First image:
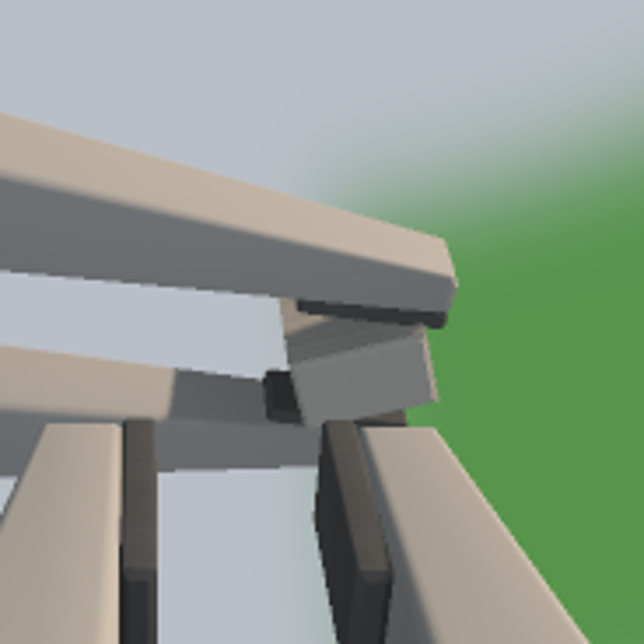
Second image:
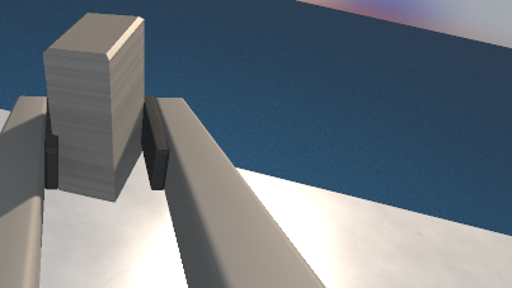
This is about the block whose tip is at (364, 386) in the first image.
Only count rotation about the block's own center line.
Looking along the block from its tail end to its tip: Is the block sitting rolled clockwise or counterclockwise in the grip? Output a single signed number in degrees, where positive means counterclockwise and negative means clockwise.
-24
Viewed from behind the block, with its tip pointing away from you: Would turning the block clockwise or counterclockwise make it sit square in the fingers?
counterclockwise
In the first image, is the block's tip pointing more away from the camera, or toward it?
toward
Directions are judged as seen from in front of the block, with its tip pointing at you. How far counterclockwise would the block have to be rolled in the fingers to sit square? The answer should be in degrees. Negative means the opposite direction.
-24
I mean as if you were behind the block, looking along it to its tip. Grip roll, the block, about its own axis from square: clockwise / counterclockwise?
clockwise
